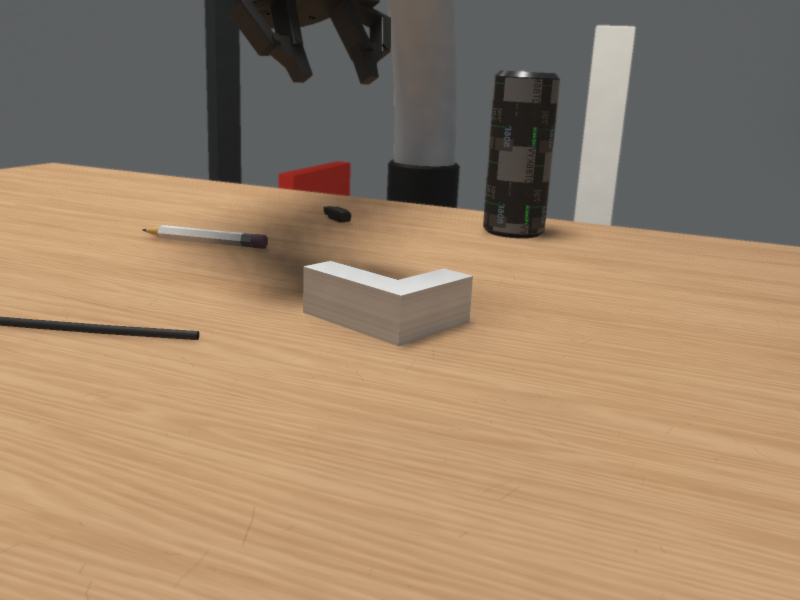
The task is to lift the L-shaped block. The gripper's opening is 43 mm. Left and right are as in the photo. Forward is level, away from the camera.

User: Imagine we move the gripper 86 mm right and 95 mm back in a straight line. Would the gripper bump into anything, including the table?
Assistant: No
